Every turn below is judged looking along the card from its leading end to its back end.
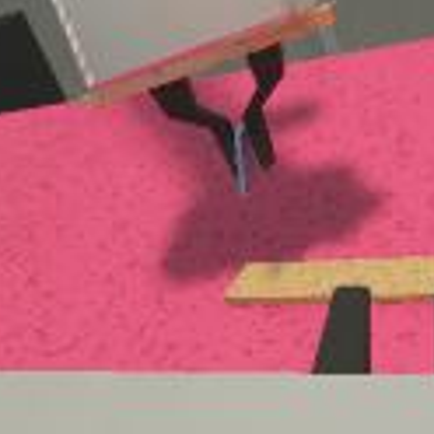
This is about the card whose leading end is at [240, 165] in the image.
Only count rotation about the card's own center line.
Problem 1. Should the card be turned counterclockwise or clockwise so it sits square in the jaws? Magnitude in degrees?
counterclockwise, 15.9°
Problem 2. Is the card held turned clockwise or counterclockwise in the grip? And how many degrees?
clockwise, 15.9°
